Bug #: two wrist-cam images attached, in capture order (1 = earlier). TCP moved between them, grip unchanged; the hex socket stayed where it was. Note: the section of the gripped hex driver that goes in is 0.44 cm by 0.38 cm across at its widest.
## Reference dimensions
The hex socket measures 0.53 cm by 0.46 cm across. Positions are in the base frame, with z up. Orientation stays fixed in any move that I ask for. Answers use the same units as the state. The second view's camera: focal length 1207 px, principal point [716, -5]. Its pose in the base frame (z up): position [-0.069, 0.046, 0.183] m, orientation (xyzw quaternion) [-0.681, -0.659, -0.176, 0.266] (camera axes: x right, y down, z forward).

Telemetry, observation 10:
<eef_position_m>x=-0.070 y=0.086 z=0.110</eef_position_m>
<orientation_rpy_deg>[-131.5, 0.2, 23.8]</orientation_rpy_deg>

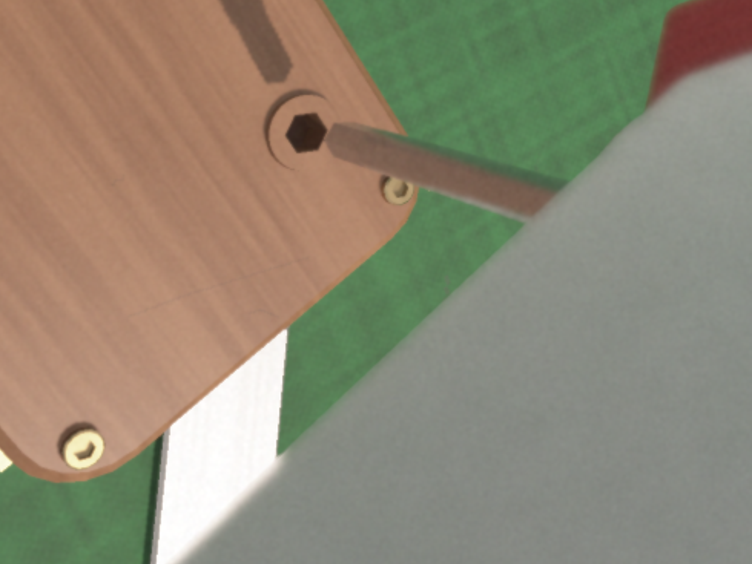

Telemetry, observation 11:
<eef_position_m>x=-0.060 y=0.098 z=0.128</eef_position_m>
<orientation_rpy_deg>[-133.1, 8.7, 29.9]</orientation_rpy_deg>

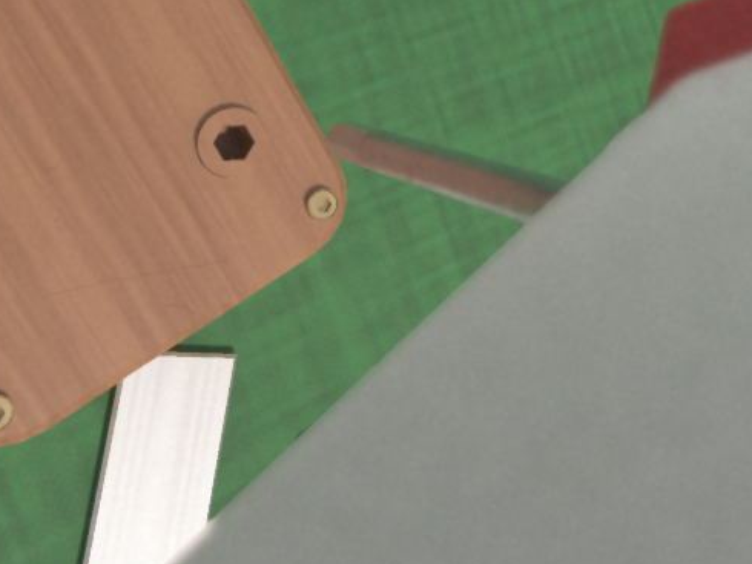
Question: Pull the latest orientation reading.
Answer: [-133.1, 8.7, 29.9]

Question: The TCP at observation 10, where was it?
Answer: x=-0.070 y=0.086 z=0.110

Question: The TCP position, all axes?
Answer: x=-0.060 y=0.098 z=0.128
